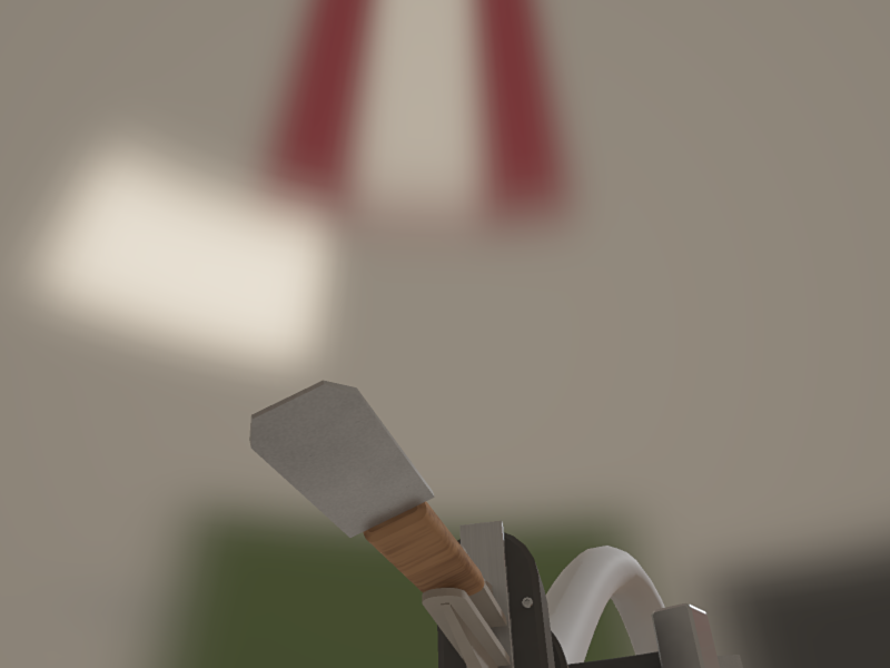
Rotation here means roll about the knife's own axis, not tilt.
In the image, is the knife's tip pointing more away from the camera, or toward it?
toward
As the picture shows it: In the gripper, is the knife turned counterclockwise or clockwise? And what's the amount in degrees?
counterclockwise, 19°
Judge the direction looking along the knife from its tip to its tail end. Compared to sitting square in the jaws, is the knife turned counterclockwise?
yes
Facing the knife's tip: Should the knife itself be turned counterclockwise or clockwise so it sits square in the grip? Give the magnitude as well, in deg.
clockwise, 19°
